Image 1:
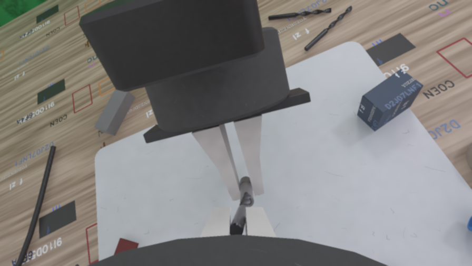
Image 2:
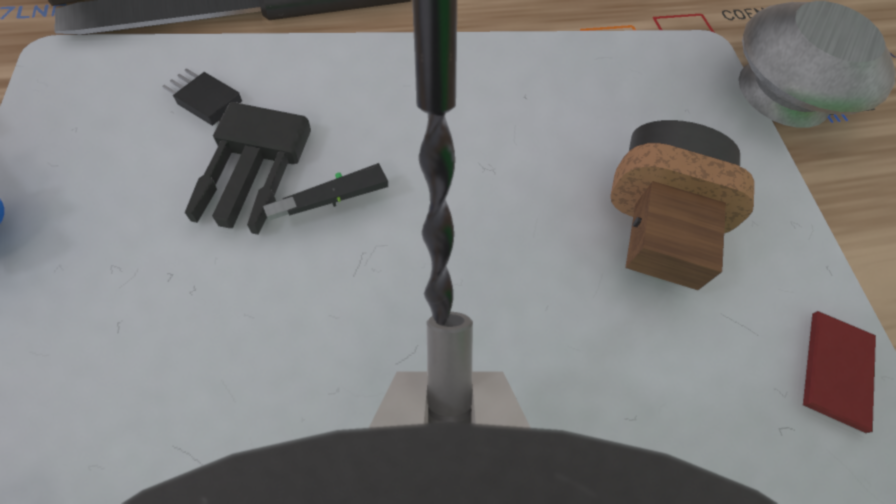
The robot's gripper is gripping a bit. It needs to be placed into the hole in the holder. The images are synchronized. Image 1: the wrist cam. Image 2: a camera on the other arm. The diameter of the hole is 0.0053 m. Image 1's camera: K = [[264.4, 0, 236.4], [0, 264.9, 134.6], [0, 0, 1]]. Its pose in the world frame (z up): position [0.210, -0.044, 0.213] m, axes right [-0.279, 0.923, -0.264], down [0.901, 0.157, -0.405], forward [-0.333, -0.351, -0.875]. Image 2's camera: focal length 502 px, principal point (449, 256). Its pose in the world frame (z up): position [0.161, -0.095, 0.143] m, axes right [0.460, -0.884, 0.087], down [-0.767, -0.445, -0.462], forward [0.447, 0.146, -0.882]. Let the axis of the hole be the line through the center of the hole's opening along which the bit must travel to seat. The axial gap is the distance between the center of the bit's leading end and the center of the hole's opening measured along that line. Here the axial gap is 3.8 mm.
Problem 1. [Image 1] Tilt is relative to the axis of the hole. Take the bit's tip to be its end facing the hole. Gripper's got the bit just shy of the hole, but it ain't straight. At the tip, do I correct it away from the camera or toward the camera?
Toward
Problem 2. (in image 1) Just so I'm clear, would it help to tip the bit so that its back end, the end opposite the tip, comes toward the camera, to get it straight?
No
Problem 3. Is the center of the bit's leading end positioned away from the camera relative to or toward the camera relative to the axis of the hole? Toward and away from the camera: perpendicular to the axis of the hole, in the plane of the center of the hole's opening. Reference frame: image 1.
Toward
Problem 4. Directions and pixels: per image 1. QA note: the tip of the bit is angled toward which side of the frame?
Right
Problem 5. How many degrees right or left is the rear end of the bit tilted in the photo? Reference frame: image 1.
4° left.
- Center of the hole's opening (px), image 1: (247, 201)
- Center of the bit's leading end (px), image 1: (247, 195)
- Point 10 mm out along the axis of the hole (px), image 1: (247, 211)
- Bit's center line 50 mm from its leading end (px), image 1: (239, 218)
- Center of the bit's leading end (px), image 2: (438, 315)
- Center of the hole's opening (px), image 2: (449, 320)
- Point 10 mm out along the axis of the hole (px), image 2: (449, 267)
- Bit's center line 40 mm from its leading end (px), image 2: (435, 71)
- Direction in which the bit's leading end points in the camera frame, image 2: [-0.01, 0.77, 0.63]
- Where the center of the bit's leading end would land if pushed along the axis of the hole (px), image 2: (439, 336)
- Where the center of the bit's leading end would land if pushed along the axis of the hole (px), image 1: (247, 192)
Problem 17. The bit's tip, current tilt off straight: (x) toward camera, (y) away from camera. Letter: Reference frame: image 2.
y
